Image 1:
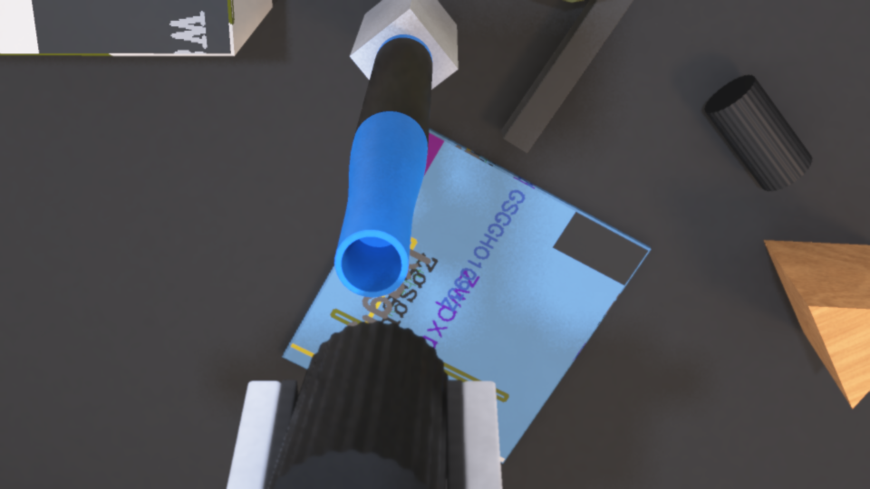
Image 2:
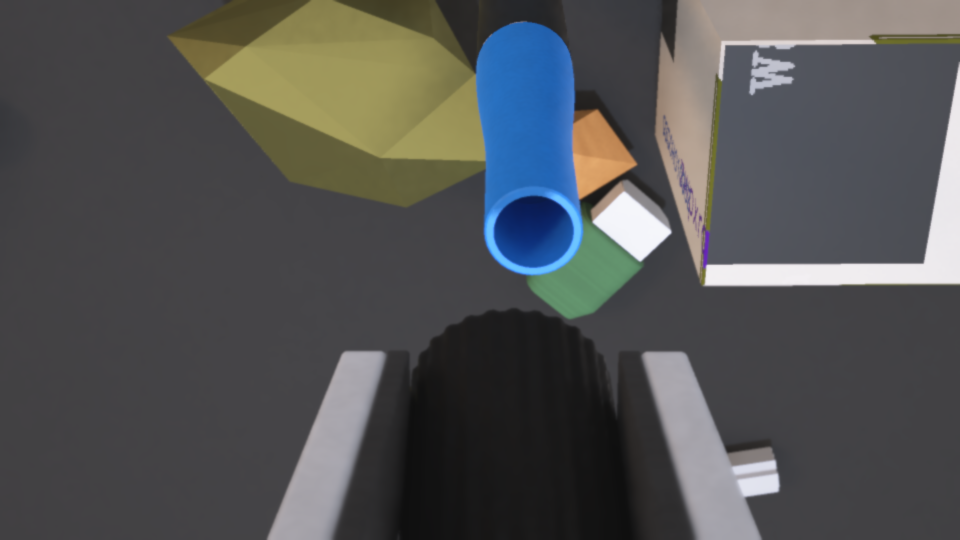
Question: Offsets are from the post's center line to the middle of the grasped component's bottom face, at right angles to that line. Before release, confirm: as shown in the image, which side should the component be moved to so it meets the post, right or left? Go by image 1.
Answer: Left

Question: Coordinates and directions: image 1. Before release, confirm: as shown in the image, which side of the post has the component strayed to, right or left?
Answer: Right

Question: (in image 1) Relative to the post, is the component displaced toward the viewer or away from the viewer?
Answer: Away from the viewer

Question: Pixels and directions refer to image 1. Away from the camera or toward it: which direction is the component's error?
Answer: Away from the camera.

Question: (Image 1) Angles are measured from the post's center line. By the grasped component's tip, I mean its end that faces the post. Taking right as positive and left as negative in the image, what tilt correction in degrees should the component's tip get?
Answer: -1.6°

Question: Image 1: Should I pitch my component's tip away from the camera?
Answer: No.

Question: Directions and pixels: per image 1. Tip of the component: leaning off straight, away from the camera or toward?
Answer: Away

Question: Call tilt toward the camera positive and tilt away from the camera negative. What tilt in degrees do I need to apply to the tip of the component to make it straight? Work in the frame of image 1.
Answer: +5.0°
